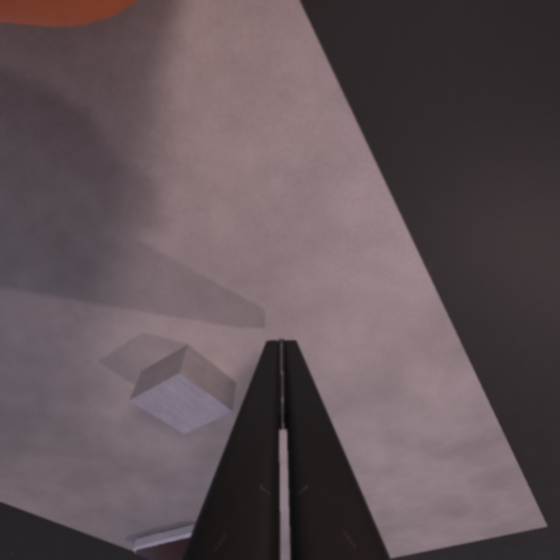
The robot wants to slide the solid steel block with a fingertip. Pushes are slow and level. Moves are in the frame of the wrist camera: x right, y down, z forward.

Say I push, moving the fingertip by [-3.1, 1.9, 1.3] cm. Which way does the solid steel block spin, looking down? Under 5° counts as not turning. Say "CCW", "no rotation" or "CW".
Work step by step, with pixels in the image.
The push goes from [281, 347] to [204, 386].
In the image, it goes mostly left.
The center of mass is at [185, 390]. Projected to the push's height, it's at [184, 396].
The push's line passes through the center of mass.
Pushing left, through the center of mass, slides it with almost no turn.
Answer: no rotation

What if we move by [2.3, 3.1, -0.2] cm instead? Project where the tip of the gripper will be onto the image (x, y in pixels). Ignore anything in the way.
[344, 434]
